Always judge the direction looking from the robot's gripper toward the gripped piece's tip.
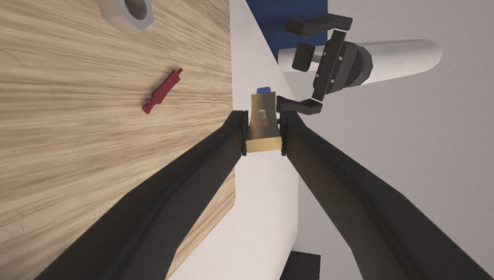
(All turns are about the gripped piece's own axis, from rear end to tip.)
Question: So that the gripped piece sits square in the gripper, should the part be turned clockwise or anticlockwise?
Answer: clockwise
